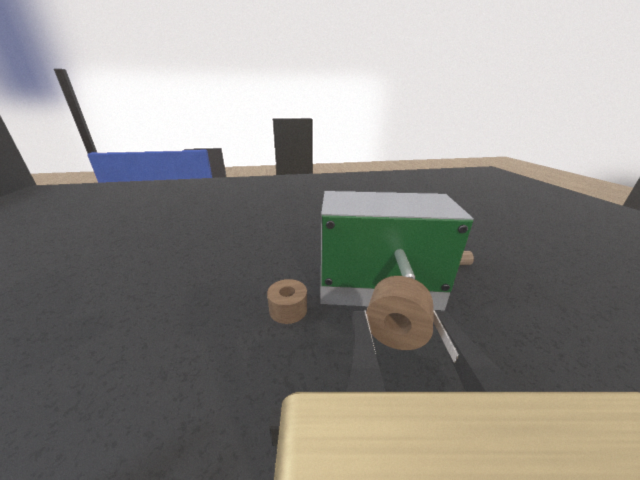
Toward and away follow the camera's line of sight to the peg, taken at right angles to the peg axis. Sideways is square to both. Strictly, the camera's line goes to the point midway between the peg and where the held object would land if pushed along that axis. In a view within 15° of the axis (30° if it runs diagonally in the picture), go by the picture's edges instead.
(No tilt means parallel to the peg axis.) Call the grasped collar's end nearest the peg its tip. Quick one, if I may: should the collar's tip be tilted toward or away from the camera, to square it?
Toward
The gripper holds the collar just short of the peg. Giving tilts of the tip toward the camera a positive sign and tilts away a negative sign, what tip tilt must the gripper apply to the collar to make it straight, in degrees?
+12°
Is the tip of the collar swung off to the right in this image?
Yes.
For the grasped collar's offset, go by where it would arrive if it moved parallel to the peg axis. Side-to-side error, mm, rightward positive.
-8 mm
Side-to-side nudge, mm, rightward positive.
8 mm
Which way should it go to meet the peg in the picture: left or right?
Right
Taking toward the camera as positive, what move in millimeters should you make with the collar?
-6 mm
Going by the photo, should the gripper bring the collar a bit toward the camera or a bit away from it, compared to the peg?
A bit away from the camera, 6 mm.
